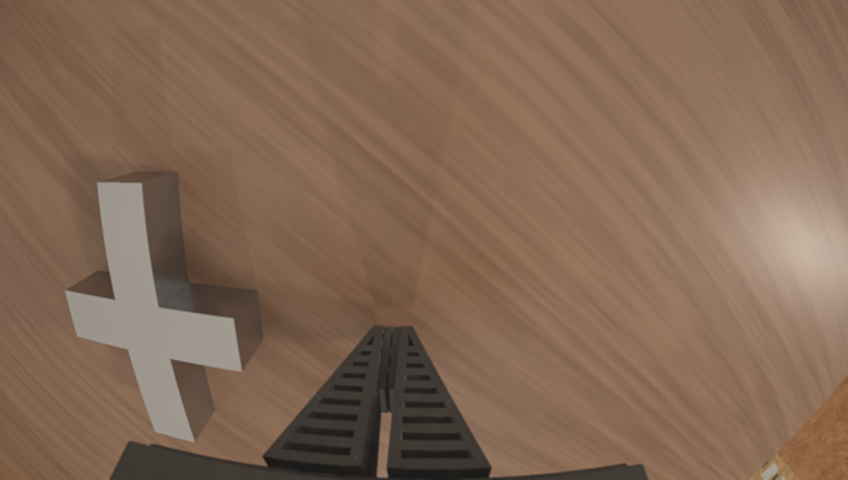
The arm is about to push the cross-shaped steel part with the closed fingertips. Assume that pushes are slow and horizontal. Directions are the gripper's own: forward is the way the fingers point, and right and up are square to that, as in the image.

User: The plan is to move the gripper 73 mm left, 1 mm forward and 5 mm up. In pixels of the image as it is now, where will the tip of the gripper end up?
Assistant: (188, 314)

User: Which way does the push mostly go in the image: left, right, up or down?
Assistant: left

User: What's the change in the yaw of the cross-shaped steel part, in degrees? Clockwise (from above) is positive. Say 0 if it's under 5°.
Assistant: 0

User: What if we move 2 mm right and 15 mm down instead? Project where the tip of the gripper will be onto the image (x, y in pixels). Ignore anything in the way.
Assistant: (400, 370)
